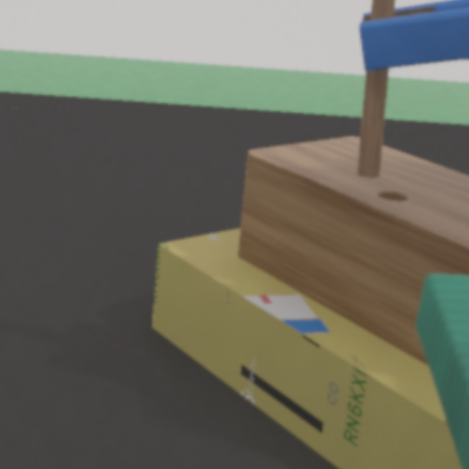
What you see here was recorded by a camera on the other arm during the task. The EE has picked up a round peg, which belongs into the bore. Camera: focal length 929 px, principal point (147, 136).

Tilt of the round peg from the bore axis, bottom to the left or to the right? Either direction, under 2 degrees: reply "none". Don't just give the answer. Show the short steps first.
Bottom at (368, 174)
30 mm back along its center line: (377, 68)
If it were straight, that would be at (382, 69)
The difference has a component of 5.2 px to the left
At about 3.8 px/mm, that's 5.2 / 3.8 = 1.4 mm
Its top leans asin(1.4 / 30) = 3° that way, so its bottom points to the right
Answer: right
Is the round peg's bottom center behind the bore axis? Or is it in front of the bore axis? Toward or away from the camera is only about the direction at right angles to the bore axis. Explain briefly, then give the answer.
Bottom at (368, 174), bore at (392, 195)
Gap along the axis ≈ 6.4 mm
Pushed straight in, it lands at (365, 196)
Its miss has a component of 4.9 px toward the viewer
Scale that way ≈ 1.07 px/mm
Offset = 4.9 / 1.07 = 4.6 mm
Answer: in front
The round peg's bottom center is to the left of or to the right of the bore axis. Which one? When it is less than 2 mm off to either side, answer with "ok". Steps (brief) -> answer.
Bottom at (368, 174), bore at (392, 195)
Gap along the axis ≈ 6.4 mm
Pushed straight in, it lands at (365, 196)
Its miss has a component of 27.0 px to the left
Scale that way ≈ 3.67 px/mm
Offset = 27.0 / 3.67 = 7.4 mm
Answer: left
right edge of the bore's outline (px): (407, 197)
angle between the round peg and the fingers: 78 degrees
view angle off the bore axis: 73 degrees
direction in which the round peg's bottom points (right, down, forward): [-0.03, 0.97, 0.22]
